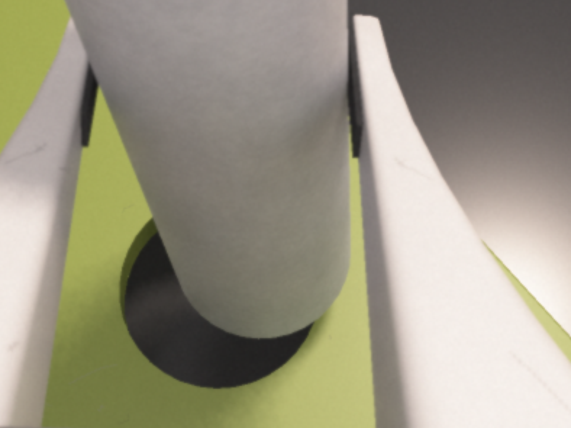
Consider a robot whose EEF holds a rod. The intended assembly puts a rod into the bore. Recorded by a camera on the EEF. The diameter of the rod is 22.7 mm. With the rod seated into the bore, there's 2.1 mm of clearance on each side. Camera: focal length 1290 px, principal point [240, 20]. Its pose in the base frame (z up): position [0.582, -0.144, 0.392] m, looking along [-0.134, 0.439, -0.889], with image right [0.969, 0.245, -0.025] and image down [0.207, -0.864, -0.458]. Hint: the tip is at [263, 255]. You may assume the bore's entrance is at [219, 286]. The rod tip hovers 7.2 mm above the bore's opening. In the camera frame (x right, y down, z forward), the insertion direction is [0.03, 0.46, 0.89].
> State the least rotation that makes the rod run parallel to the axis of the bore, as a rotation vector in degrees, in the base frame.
[0, 3, 0]
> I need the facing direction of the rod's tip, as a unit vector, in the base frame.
[0.06, -0.01, -1.00]
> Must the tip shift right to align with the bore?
No
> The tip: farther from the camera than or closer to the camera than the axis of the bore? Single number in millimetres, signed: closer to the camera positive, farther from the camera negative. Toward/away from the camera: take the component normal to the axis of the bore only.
-1
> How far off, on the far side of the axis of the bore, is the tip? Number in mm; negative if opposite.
1
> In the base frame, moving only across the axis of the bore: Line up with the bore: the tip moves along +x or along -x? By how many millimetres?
-x, 5 mm
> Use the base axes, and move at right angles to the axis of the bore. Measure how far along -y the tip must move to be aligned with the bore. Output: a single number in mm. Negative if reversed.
3
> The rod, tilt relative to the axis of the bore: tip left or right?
Right
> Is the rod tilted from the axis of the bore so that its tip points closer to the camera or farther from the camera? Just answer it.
Closer
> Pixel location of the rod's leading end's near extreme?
[269, 326]
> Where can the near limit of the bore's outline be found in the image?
[227, 388]
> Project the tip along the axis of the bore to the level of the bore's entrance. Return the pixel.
[263, 271]
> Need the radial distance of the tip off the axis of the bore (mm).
6 mm
